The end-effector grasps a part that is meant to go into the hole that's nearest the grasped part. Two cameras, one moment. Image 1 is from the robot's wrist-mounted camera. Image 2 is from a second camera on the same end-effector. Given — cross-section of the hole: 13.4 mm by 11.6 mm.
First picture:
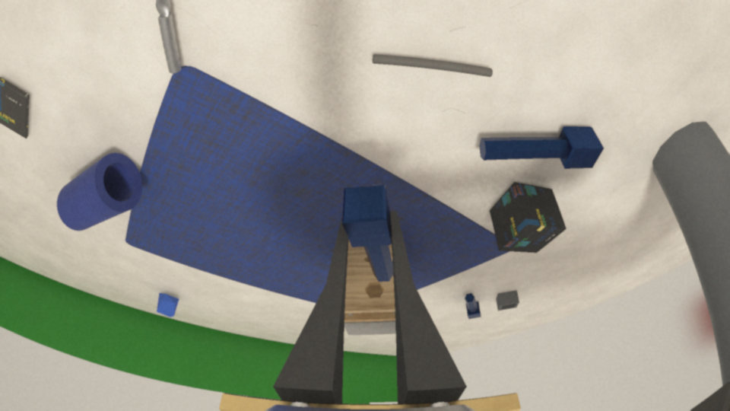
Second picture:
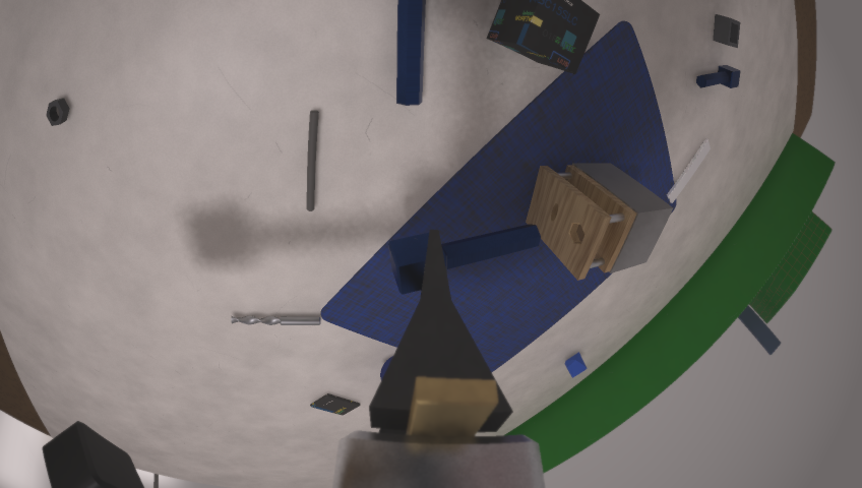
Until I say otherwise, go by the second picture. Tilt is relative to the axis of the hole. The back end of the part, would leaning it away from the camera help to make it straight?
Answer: No
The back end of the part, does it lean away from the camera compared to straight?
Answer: Yes
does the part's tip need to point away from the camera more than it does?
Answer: yes
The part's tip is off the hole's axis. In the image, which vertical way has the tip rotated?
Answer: Up
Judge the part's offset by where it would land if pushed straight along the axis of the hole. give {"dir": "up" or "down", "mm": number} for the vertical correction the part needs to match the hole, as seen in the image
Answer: {"dir": "down", "mm": 3.1}
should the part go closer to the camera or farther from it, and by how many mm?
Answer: farther from the camera, 6.4 mm
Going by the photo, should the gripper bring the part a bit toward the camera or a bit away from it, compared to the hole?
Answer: A bit away from the camera, 6.4 mm.
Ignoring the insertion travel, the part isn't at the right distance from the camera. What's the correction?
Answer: Move it farther from the camera.
